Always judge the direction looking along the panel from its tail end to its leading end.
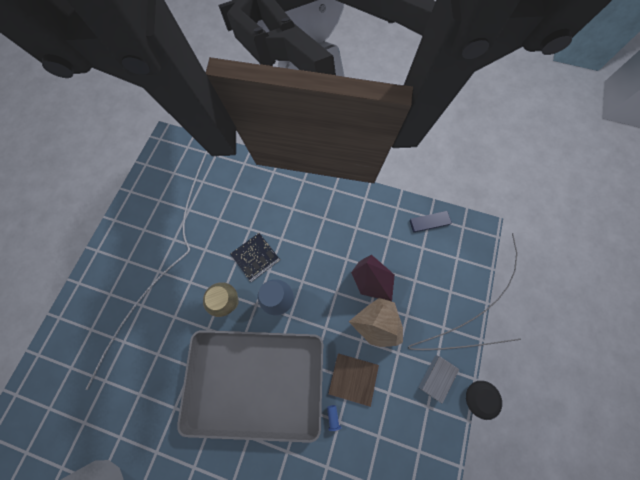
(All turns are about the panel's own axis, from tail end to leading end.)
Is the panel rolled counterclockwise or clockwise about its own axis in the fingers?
Clockwise
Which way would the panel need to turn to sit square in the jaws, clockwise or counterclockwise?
Counterclockwise
